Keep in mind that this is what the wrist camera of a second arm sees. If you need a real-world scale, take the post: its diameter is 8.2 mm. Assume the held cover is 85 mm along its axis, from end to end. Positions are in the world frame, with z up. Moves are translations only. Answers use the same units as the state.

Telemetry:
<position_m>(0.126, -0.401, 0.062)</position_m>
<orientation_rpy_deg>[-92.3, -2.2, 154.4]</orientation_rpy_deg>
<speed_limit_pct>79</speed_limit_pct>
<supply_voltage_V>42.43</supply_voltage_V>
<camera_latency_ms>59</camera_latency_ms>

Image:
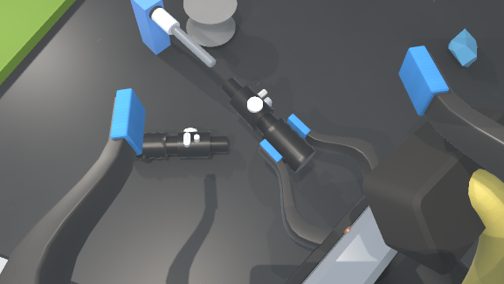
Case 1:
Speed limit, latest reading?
79%
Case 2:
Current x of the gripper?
0.126
